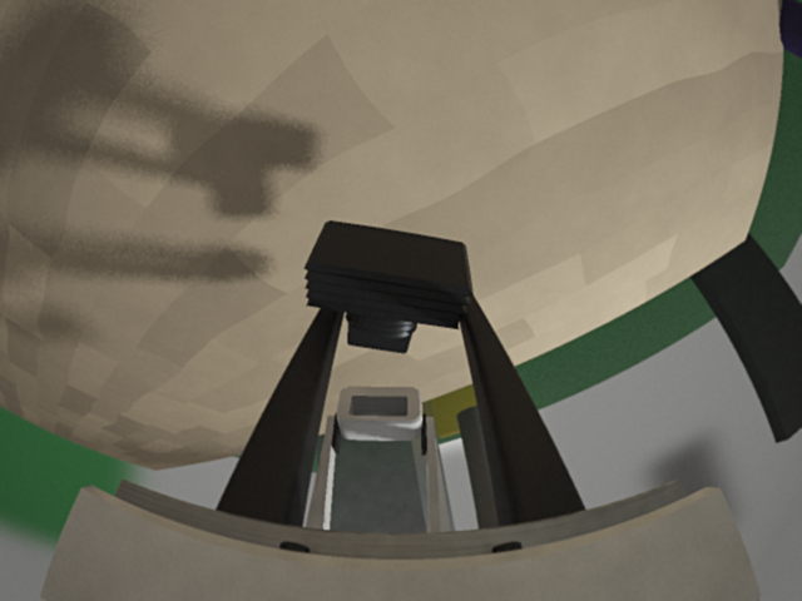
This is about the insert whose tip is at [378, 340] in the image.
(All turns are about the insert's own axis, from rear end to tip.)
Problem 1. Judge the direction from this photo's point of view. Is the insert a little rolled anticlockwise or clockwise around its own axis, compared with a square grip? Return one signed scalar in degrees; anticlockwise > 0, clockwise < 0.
-4
